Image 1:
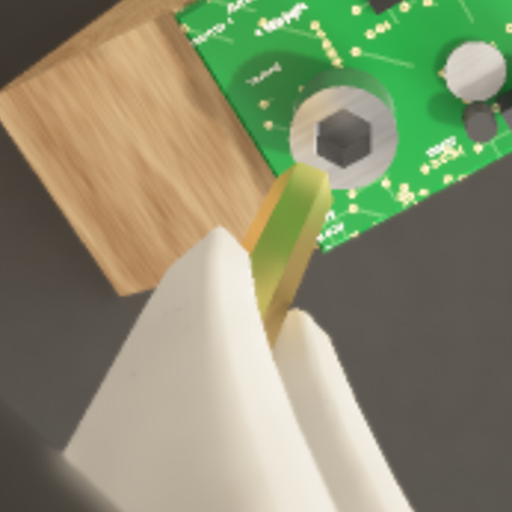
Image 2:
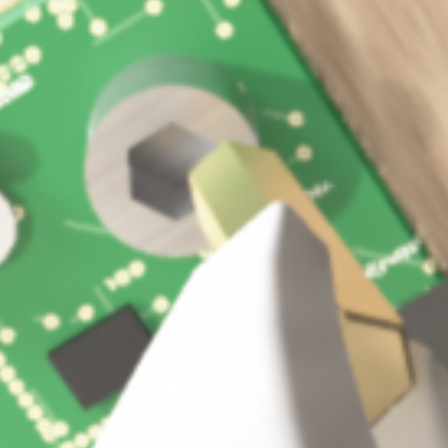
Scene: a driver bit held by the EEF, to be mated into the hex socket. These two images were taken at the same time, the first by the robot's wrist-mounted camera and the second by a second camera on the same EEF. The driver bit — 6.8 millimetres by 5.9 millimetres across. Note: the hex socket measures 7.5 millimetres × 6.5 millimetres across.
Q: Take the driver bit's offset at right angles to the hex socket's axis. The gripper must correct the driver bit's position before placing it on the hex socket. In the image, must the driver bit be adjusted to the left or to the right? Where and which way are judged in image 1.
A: To the right

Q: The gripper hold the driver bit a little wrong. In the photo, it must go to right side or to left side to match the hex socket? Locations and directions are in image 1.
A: Right side

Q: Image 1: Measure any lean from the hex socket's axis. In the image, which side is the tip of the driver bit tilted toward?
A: Right

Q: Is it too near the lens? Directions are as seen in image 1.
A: No

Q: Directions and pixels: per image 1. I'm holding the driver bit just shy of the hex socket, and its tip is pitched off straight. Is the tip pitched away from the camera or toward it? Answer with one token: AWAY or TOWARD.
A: TOWARD

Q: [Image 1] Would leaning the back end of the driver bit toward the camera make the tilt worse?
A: No

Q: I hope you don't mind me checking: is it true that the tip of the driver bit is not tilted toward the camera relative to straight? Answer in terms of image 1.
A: No

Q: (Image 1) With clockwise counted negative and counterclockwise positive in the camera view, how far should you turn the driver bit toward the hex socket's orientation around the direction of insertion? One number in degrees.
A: -11°
